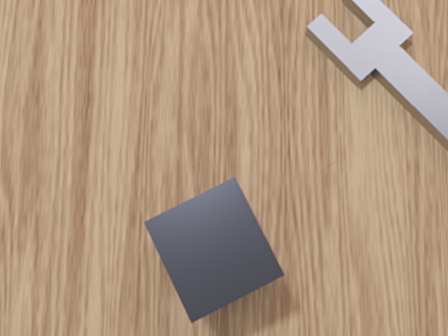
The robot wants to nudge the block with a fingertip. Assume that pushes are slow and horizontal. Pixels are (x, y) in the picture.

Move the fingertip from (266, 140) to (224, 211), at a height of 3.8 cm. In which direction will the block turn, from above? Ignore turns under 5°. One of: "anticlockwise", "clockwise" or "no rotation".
anticlockwise
